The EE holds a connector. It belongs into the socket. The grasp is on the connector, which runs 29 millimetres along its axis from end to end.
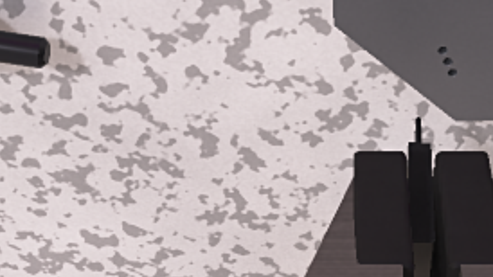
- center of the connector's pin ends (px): (417, 131)
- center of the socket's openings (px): (447, 61)
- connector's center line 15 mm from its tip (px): (418, 194)
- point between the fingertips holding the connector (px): (416, 197)
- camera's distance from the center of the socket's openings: 13.4 cm
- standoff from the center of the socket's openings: 8.3 mm
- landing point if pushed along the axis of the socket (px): (414, 99)
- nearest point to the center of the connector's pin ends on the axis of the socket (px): (452, 93)
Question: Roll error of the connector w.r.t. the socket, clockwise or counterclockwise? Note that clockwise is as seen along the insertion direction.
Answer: clockwise
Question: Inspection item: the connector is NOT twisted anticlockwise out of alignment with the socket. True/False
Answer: True
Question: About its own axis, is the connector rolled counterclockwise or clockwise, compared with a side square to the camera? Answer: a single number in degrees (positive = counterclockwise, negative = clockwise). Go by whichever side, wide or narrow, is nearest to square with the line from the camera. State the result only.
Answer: -4
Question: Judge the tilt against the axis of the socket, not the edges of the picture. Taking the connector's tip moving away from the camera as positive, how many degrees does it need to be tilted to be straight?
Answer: -3°
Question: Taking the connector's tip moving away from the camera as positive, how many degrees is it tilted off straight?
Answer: 3°
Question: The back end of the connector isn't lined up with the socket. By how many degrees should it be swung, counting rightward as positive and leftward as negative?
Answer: +2°
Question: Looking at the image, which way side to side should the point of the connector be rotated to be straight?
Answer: Left
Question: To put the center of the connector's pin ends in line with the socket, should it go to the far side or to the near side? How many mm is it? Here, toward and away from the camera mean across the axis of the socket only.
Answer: 7.2 mm to the near side
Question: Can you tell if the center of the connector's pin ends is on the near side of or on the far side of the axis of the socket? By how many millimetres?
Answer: 7.2 mm to the far side
